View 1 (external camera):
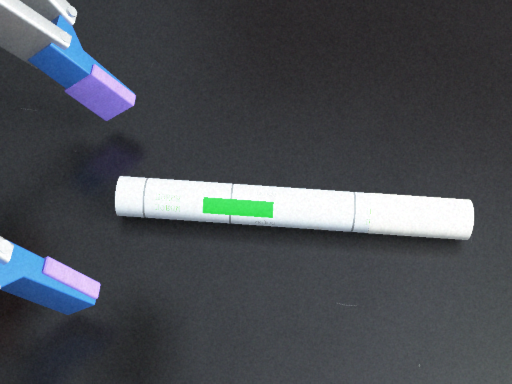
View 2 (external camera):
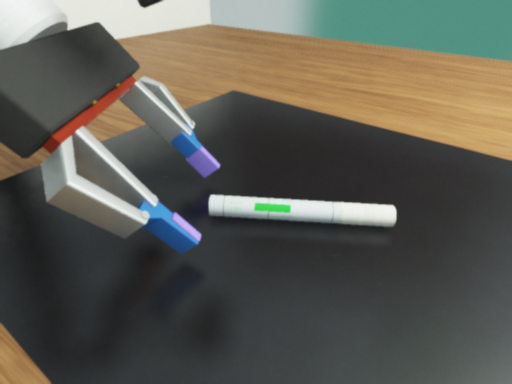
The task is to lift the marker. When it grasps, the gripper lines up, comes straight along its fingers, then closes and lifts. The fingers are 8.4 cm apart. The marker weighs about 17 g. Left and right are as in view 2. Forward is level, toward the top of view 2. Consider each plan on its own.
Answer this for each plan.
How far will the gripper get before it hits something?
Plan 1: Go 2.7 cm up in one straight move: All the way
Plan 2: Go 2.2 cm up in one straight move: All the way
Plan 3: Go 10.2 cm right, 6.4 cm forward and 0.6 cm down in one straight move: About 6.4 cm
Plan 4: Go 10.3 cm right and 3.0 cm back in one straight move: All the way
